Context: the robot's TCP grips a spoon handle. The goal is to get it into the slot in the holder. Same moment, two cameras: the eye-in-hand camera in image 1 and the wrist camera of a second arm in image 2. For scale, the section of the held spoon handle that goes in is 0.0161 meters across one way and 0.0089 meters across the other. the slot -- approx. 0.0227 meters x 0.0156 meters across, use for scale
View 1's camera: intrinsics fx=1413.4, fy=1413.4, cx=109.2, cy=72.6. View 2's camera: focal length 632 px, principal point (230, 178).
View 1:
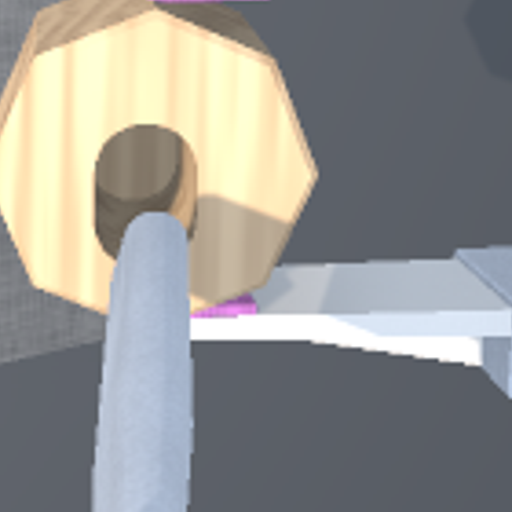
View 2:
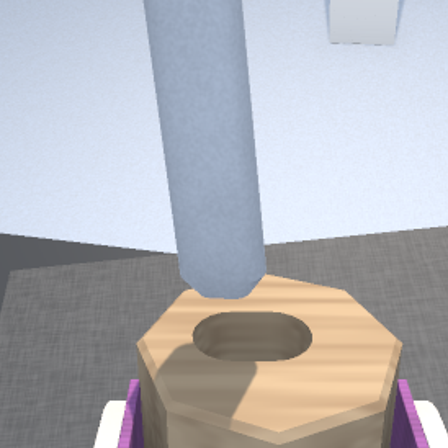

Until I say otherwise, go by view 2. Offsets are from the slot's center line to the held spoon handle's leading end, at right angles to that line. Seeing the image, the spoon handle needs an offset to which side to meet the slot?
The right
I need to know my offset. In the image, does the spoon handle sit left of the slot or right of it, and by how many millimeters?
Left of it, 5.1 mm
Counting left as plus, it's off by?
5.1 mm
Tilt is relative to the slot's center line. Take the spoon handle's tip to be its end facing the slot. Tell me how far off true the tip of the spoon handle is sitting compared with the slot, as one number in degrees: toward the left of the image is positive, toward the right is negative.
-6°
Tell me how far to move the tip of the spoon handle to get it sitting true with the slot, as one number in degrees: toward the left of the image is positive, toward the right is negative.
6°
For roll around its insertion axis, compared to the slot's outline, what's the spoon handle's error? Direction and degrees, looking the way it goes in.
Clockwise 15°
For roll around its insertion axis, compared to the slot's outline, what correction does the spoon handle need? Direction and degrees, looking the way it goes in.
Counterclockwise 15°
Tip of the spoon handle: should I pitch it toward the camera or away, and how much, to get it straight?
Away, 4°
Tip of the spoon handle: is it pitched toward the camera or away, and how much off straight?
Toward, 4°
